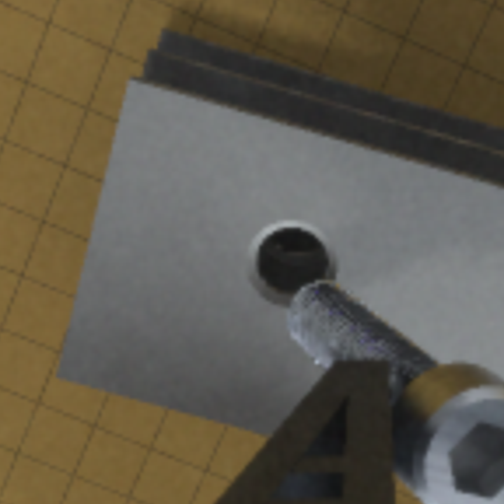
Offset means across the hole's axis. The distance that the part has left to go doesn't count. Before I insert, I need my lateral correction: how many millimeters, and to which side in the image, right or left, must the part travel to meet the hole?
4 mm, left
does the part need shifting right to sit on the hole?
no
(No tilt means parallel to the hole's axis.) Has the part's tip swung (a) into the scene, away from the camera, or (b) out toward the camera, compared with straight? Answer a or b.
a
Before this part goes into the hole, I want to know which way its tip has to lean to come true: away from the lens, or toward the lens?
Toward the lens
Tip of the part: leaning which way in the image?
Left
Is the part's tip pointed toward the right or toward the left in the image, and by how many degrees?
Toward the left, 19°
